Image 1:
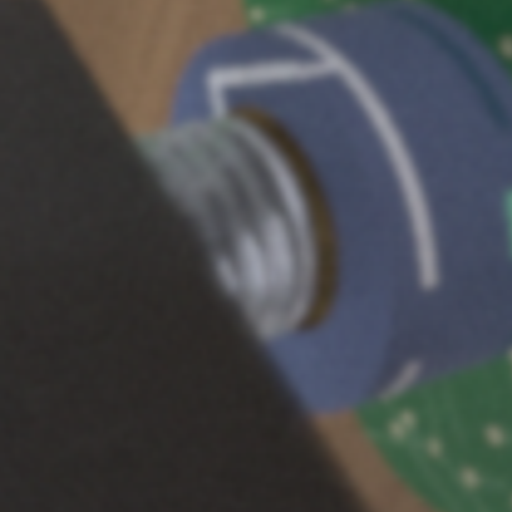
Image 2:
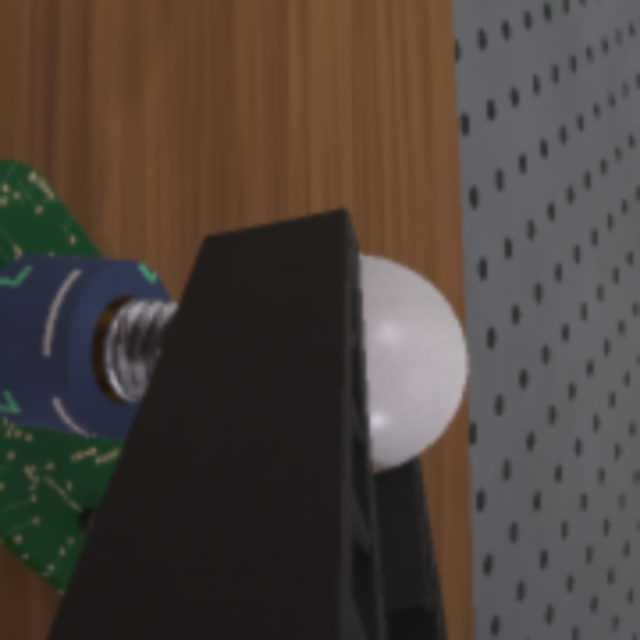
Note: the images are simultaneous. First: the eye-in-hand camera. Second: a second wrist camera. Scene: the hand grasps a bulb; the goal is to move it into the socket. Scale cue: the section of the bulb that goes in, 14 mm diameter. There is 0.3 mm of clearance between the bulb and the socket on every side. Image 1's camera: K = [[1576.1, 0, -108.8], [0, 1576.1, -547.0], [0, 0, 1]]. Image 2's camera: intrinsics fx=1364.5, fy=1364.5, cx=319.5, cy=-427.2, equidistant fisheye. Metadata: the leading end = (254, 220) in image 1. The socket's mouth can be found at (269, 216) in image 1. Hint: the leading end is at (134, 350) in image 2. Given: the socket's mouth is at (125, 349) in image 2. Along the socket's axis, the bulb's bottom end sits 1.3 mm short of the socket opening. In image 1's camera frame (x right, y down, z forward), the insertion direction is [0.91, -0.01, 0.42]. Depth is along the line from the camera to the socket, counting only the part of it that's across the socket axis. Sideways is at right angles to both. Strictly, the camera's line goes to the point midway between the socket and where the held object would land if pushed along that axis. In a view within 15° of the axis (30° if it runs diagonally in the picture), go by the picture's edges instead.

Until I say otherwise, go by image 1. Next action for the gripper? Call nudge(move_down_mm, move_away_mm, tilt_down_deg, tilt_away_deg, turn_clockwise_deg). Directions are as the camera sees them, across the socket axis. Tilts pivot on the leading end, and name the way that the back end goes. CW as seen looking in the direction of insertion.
nudge(0.0, 0.0, 0, 0, 0)
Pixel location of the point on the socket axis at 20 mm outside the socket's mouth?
(17, 283)
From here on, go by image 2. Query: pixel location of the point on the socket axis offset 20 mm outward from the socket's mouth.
(262, 360)
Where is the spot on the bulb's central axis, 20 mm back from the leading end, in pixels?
(272, 361)
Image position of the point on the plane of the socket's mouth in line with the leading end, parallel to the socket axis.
(125, 349)
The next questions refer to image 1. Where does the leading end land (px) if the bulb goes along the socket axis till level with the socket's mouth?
(269, 216)
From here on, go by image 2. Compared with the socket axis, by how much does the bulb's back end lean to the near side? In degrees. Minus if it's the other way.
0
